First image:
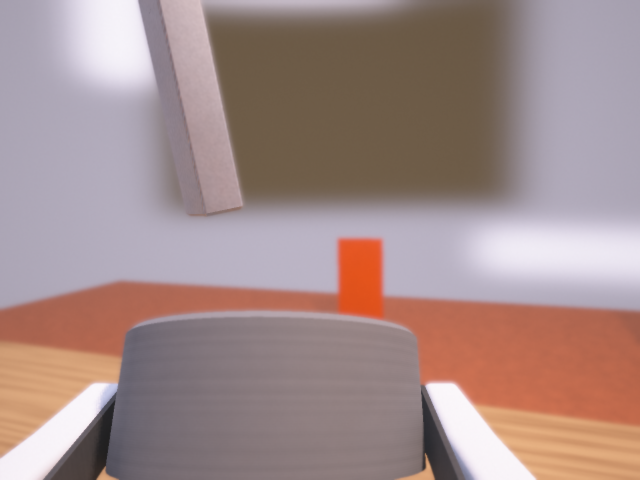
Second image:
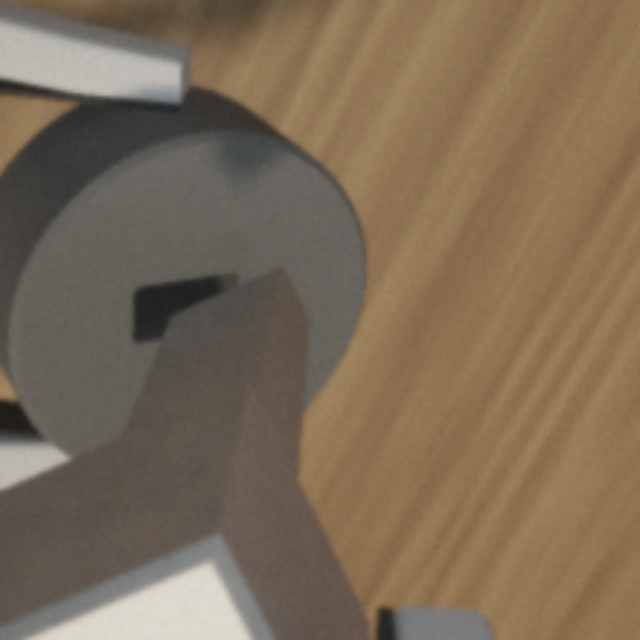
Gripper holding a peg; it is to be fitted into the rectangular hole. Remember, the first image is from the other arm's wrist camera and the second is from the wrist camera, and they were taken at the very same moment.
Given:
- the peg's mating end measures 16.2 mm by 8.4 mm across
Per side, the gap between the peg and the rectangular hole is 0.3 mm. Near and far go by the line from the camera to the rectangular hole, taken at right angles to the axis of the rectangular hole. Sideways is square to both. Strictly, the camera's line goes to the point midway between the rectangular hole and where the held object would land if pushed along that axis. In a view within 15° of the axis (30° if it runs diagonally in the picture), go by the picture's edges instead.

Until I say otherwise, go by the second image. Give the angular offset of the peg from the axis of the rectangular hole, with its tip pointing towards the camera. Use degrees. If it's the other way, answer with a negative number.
-27

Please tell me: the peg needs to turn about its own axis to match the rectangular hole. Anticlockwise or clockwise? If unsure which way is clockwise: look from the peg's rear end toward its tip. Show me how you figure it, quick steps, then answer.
Across its tip, its midline runs from (188, 341) to (292, 295)
Matched to the rectangular hole, that would run from (183, 315) to (298, 320)
So it's rolled about 27° anticlockwise
Answer: Clockwise

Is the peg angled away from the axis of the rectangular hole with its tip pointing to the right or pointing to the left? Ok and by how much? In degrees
16° right

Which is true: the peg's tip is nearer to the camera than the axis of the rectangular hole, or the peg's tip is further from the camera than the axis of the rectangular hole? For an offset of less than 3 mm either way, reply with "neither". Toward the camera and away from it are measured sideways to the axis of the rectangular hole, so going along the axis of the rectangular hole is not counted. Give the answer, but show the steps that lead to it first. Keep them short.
The second image: tip at (240, 318), rectangular hole at (188, 307)
The first image: tip at (213, 213), rectangular hole at (265, 335)
Let g be the gap along the axis, d the offset away from the second image's camera, and s the offset to the right in the second image
s ≈ 4.3 mm
In the second image it looks 5.4 mm out along the axis: 0.59 g + 0.81 d - 0.02 s = 5.4
In the first image it looks 25.5 mm out along the axis: 0.99 g - 0.07 d - 0.12 s = 25.5
Solving: g = 25.4 mm, d = -11.8 mm
Answer: Nearer

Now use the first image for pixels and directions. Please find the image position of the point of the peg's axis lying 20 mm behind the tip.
(193, 119)

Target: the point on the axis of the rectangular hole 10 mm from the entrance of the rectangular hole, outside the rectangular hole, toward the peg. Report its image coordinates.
(267, 287)

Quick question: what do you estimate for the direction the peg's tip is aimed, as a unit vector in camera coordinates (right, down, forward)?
[0.17, 0.97, 0.16]

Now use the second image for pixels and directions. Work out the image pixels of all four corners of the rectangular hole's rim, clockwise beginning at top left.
(135, 288), (241, 272), (238, 325), (133, 343)

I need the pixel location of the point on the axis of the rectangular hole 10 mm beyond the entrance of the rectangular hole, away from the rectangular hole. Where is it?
(215, 338)

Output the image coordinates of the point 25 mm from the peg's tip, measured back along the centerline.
(223, 388)

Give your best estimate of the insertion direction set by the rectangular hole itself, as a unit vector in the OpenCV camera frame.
[-0.47, -0.36, 0.81]

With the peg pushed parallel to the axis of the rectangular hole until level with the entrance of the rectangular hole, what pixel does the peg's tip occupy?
(166, 238)

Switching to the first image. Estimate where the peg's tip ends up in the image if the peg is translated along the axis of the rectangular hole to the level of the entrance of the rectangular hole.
(203, 332)

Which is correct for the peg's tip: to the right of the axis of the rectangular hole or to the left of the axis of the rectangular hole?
Left

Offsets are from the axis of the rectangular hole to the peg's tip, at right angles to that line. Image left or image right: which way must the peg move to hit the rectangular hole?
Image right
